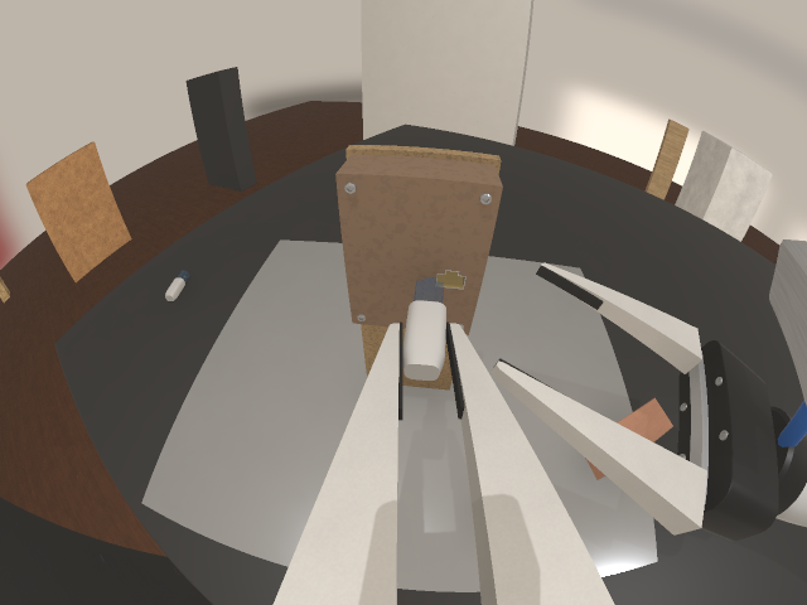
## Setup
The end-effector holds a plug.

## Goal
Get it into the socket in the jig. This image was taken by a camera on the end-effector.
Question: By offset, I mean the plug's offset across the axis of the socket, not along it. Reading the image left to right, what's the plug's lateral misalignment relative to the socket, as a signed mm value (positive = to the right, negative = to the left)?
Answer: -9.1 mm

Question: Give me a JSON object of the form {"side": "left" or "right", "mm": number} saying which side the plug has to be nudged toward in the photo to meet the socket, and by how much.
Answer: {"side": "right", "mm": 9.1}

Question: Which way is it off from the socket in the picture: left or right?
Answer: Left

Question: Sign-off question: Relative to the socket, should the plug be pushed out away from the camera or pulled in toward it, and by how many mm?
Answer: In toward the camera, 1.2 mm
